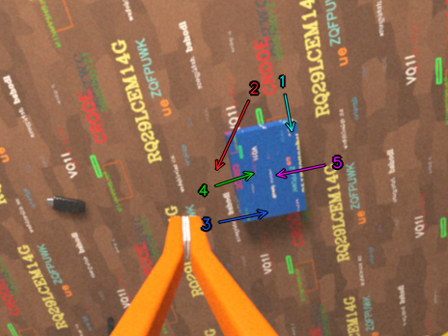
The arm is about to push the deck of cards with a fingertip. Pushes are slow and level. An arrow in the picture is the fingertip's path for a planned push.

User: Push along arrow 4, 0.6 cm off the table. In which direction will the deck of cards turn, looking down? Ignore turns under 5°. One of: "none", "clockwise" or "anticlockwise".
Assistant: none
